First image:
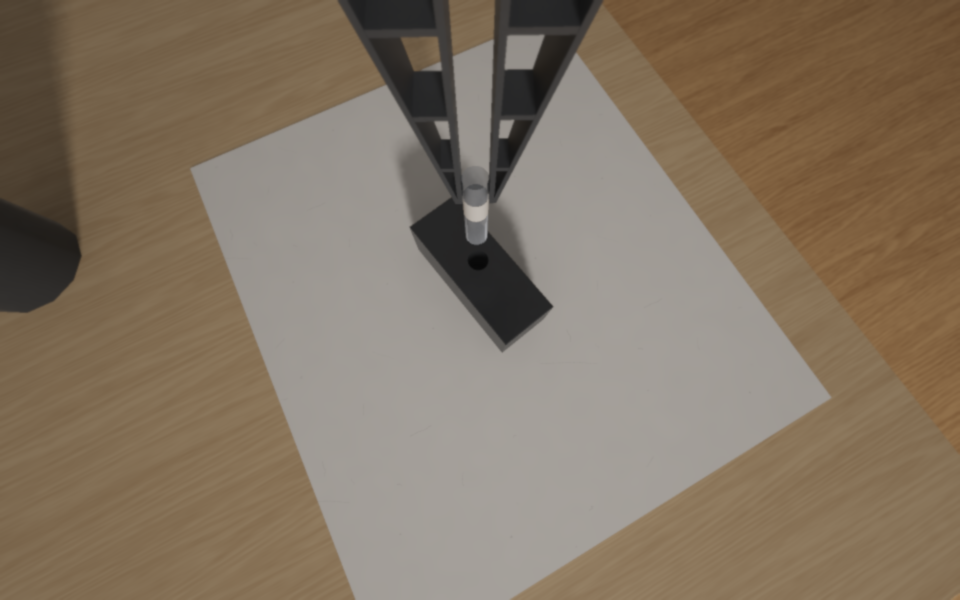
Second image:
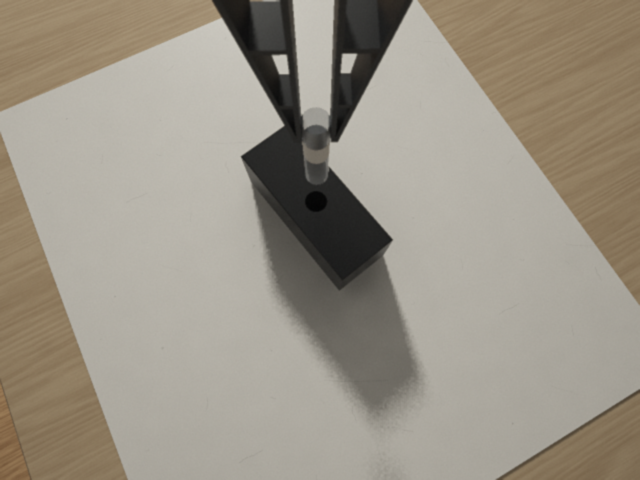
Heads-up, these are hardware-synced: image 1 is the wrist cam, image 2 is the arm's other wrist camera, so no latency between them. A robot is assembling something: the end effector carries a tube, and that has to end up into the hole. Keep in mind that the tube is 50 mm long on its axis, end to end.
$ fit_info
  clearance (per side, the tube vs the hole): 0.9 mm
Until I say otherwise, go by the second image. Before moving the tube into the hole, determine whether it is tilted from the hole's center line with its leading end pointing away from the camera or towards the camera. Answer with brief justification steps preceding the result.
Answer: If it were straight, the tube would be seen about 24° from end-on
It's seen about 22° from end-on
Its rear end leans 24 - 22 = 2° towards the camera, so its leading end points away from the camera
Final answer: Away
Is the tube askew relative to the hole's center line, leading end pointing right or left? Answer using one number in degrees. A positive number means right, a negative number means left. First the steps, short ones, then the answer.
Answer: Leading end at [316, 174]
50 mm back along its center line: [315, 121]
If it were straight, that would be at [315, 116]
The difference has a component of 0.1 px right
At about 2.82 px/mm, that's 0.1 / 2.82 = 0.0 mm
Its rear end leans asin(0.0 / 50) = 0° that way
Final answer: 0
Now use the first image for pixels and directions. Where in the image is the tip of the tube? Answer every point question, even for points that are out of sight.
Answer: [476, 235]
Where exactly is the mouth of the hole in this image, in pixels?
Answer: [478, 260]
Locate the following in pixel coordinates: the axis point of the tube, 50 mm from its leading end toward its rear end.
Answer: [475, 178]
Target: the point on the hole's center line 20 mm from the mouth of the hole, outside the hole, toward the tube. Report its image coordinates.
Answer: [478, 247]
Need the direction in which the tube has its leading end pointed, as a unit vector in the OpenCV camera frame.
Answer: [0.00, 0.29, 0.96]
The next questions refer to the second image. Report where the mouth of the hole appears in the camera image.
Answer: [316, 201]
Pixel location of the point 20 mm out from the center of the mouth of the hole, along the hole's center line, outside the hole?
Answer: [315, 187]
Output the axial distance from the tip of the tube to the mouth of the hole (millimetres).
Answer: 35.9 mm
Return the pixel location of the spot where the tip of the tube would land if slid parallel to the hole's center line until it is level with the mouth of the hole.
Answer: [317, 201]
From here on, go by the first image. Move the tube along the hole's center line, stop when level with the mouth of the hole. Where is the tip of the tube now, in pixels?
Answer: [477, 260]
